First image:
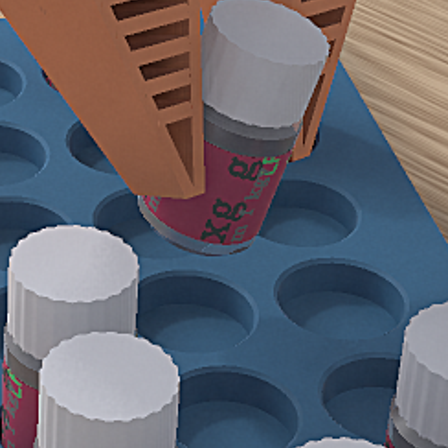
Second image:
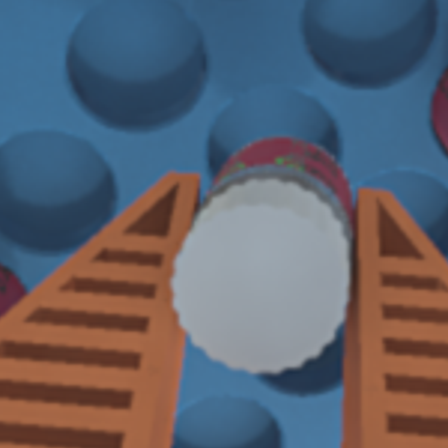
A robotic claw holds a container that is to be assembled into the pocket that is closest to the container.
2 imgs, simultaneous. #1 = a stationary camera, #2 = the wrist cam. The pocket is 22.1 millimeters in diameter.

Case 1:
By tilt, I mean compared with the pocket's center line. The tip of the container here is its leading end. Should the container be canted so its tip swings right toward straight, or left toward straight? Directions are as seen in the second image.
Left
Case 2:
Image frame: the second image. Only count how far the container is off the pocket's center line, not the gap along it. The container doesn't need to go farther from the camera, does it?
No, it doesn't.
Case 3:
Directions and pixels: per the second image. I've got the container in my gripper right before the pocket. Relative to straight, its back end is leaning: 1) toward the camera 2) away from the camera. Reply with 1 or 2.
1
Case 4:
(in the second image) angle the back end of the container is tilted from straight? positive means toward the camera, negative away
+13°
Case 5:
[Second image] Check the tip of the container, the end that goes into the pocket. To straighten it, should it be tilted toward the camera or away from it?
Toward the camera
